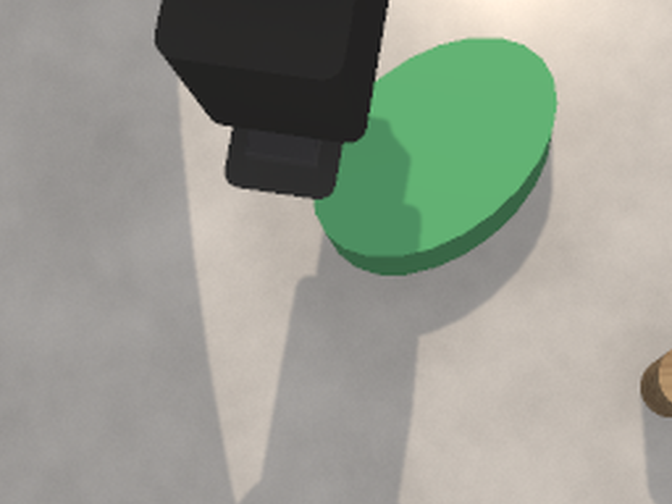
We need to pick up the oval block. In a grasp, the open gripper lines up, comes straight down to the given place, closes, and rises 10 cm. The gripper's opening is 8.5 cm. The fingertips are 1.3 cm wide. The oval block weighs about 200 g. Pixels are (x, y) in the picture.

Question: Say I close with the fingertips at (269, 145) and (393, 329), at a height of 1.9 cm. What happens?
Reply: A finger catches its edge, and pushes it aside.
